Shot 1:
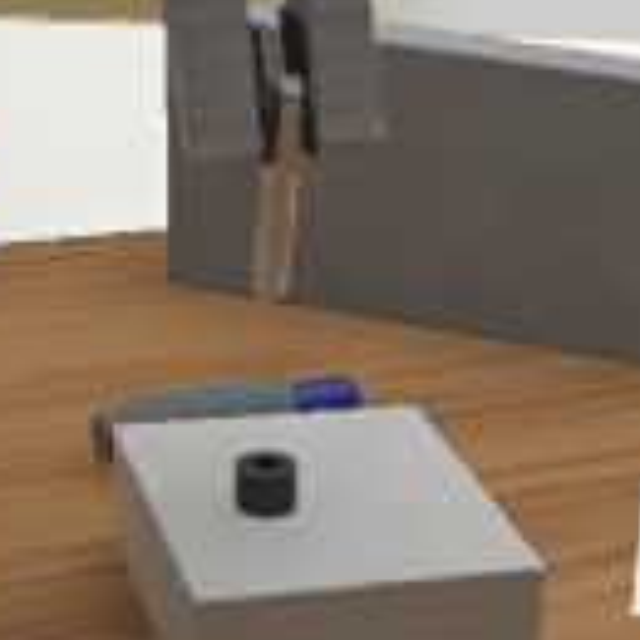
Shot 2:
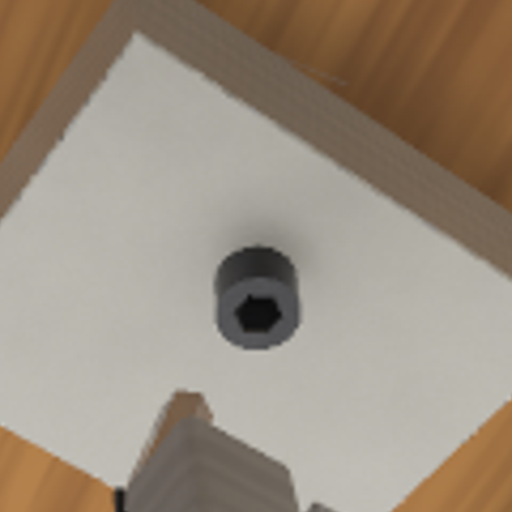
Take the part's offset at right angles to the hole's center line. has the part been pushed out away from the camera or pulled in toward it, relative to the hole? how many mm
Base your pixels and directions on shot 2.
pulled in toward the camera, 9.5 mm

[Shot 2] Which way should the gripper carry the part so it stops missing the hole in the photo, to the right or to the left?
It should carry it to the right.

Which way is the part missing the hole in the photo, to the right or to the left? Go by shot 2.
It's missing it to the left.

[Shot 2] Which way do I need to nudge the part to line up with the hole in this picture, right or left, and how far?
Right, 7.2 mm
